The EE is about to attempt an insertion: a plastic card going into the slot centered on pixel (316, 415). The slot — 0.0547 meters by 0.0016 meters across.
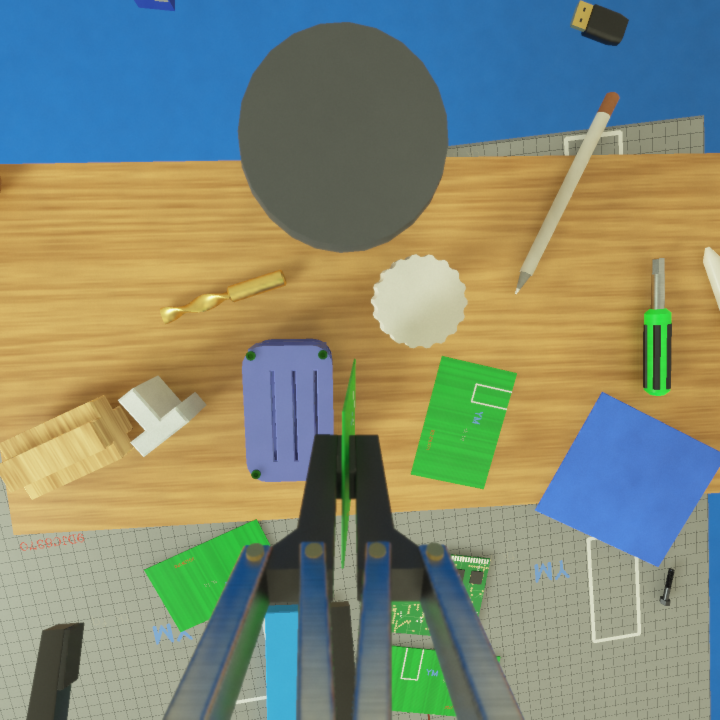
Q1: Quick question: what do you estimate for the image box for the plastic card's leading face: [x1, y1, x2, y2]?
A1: [352, 361, 355, 459]
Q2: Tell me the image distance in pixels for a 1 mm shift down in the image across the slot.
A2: 1.6
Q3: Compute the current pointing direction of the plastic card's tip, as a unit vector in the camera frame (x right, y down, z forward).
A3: [0.03, -0.19, 0.98]
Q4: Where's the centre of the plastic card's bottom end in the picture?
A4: (354, 411)
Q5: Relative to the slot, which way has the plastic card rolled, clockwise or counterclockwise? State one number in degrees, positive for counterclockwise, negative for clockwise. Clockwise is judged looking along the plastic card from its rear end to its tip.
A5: -1
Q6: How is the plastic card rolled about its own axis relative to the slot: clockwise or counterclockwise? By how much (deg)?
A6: 1° clockwise
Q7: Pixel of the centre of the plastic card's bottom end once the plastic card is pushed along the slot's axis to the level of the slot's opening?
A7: (350, 391)
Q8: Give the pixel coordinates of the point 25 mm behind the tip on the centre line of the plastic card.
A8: (351, 428)
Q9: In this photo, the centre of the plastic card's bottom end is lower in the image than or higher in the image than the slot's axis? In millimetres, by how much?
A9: 14.3 mm higher
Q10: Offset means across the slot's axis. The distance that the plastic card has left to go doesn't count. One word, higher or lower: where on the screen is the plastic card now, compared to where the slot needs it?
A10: higher
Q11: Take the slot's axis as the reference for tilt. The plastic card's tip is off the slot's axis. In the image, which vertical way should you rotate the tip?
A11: Down
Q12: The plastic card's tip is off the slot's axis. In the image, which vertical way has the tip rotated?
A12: Up
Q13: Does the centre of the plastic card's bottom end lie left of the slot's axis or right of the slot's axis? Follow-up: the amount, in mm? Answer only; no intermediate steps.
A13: 20.4 mm right
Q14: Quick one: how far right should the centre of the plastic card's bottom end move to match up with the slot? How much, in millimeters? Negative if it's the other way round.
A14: -20.4
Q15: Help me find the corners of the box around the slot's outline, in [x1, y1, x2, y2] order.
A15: [313, 371, 318, 458]
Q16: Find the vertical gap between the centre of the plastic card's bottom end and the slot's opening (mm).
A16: 44.8
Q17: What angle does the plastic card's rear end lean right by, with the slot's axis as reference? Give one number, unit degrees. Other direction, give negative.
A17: -5
